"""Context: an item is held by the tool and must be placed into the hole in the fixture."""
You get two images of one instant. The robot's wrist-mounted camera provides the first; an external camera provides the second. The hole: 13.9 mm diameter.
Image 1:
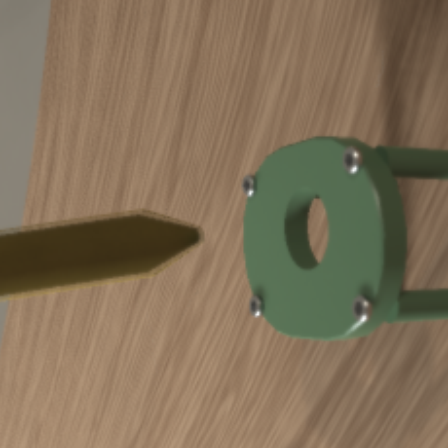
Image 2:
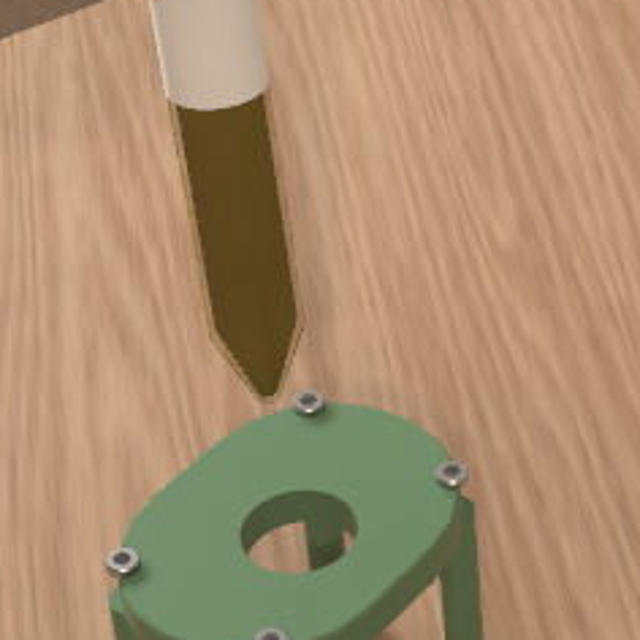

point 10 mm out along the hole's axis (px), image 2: [291, 470]
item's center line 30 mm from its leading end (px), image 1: [26, 261]
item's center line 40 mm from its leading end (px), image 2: [218, 90]
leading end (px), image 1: [201, 234]
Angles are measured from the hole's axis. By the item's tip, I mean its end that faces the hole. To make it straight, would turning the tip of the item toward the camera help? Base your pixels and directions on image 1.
No
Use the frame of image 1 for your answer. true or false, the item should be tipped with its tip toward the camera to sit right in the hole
false
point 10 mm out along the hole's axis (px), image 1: [259, 229]
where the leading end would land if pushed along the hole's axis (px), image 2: [286, 535]
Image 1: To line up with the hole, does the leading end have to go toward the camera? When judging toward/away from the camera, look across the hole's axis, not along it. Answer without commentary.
no
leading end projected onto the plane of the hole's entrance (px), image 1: [310, 233]
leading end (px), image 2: [268, 397]
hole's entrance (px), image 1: [305, 228]
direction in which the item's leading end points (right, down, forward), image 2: [0.03, 0.84, 0.54]
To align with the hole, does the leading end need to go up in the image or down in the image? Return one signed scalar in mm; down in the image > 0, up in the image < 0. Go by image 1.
-1
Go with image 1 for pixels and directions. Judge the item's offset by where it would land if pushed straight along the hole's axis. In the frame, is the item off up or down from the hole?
down
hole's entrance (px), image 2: [299, 531]
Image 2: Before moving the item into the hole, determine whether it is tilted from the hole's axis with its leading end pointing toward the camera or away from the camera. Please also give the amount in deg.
toward, 7°
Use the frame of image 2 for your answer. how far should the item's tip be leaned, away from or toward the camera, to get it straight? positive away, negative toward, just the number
+7°
